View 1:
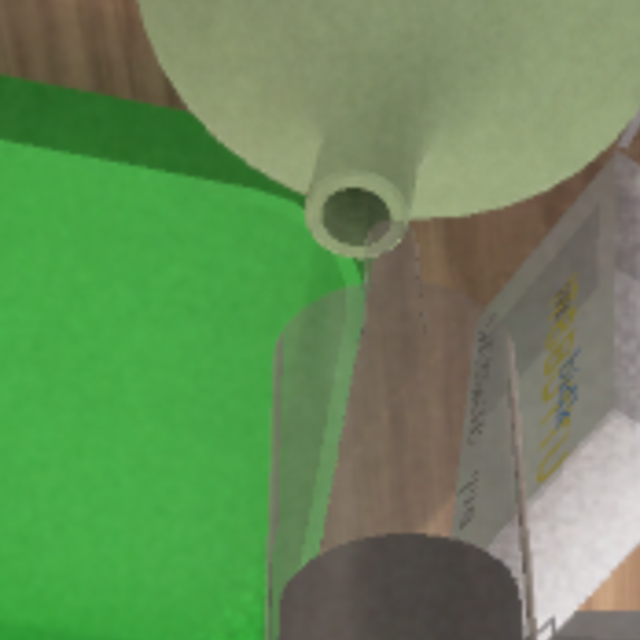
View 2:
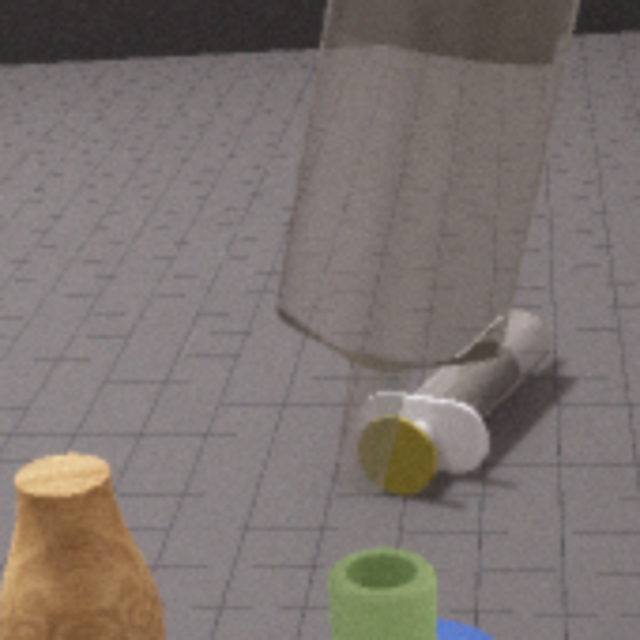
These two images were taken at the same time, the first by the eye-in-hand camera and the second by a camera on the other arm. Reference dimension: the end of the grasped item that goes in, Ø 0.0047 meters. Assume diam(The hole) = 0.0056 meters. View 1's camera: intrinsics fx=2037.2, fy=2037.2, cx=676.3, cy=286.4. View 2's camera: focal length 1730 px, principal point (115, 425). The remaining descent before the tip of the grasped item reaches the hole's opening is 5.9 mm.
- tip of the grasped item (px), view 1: (391, 237)
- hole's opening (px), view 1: (356, 217)
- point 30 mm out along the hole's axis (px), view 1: (305, 449)
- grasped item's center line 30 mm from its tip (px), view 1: (399, 549)
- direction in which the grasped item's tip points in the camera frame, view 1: [-0.11, -0.72, 0.69]
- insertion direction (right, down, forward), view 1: [-0.02, -0.55, 0.83]
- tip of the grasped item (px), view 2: (357, 484)
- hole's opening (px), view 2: (381, 571)
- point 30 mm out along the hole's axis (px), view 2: (365, 203)
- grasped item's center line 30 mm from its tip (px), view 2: (431, 107)
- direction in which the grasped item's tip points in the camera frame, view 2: [-0.13, 0.93, 0.34]
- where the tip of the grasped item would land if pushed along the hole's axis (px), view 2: (360, 549)
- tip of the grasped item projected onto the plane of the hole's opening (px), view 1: (398, 197)
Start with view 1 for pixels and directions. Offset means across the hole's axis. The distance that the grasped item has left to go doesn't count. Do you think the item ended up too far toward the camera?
Yes
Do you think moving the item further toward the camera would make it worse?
Yes
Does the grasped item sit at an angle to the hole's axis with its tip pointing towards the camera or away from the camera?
towards
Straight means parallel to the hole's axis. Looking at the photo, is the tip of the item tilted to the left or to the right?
To the left.
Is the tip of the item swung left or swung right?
It's swung left.
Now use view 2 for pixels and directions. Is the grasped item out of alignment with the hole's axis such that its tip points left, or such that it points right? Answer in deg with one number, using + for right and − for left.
-13
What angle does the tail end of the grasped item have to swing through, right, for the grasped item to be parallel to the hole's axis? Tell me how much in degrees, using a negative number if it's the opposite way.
-13
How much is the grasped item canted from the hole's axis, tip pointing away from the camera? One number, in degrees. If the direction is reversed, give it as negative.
-5
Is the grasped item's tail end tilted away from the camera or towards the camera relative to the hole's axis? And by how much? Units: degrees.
away, 5°
